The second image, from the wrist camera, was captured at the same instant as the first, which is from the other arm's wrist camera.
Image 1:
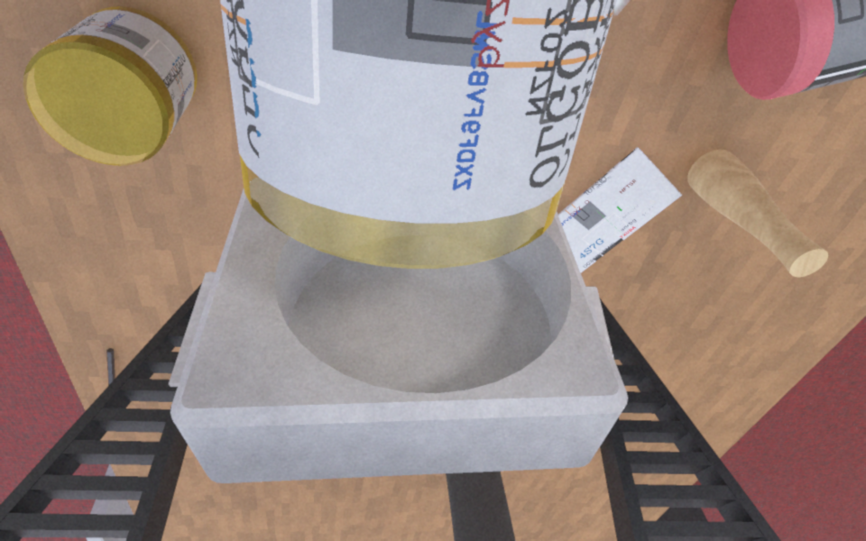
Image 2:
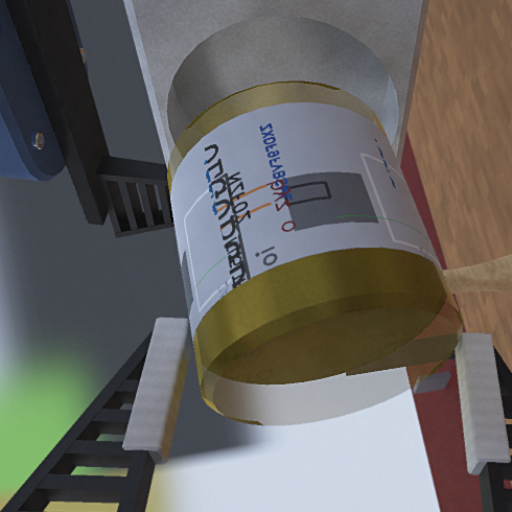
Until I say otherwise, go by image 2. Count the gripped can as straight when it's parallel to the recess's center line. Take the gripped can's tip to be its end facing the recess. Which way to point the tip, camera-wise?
Away from the camera.
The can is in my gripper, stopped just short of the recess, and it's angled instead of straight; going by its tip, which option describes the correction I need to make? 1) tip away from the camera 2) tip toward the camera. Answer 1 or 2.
1
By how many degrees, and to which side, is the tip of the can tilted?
9° to the left
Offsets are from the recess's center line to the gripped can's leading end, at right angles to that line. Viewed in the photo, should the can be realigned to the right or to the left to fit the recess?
Right
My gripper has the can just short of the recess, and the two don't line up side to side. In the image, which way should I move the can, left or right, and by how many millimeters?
Right, 2.3 mm
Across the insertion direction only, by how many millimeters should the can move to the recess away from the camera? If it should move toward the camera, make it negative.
+5.2 mm
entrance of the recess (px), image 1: (425, 265)
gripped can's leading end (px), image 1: (403, 187)
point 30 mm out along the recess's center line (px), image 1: (433, 146)
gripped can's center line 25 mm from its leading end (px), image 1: (415, 42)
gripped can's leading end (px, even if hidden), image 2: (281, 168)
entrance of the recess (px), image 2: (286, 126)
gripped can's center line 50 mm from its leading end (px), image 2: (329, 338)
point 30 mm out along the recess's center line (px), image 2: (292, 203)
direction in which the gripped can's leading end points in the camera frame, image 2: [-0.27, -0.84, 0.46]
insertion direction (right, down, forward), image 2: [-0.12, -0.83, 0.54]
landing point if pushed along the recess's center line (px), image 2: (277, 111)
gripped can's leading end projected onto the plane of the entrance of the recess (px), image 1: (402, 273)
